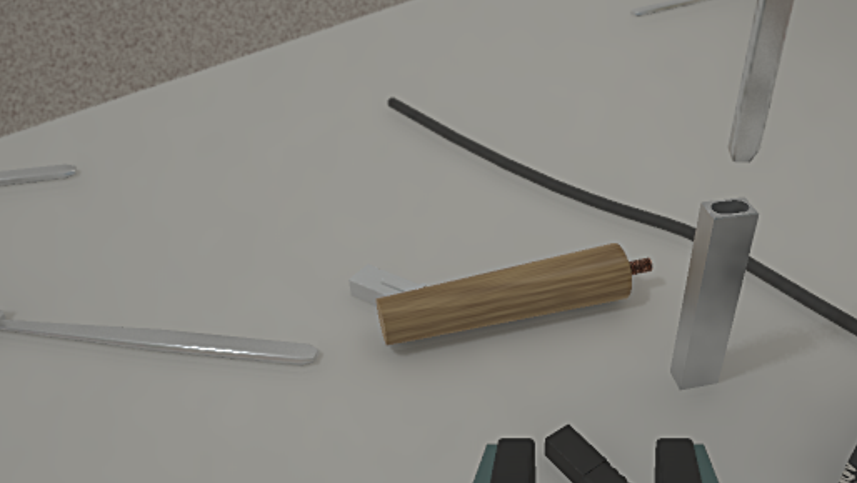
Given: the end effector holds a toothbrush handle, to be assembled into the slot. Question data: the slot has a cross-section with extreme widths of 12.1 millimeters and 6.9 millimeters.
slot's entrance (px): [730, 207]
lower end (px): [741, 160]
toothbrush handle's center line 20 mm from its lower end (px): [755, 94]
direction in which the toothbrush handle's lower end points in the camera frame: [-0.06, 0.78, 0.63]
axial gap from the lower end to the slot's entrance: 17.1 mm
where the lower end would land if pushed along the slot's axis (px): [730, 211]
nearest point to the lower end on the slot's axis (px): [740, 156]
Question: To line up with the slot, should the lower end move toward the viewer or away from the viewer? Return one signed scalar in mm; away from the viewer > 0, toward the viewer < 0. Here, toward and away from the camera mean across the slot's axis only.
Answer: 2.3
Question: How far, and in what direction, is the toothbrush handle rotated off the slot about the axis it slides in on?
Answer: 13 degrees clockwise
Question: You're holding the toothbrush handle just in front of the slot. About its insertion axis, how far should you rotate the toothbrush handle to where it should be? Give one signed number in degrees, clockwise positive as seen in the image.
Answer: -13°
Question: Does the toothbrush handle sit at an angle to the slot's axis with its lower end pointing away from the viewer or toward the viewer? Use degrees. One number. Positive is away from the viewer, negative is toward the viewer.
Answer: 0
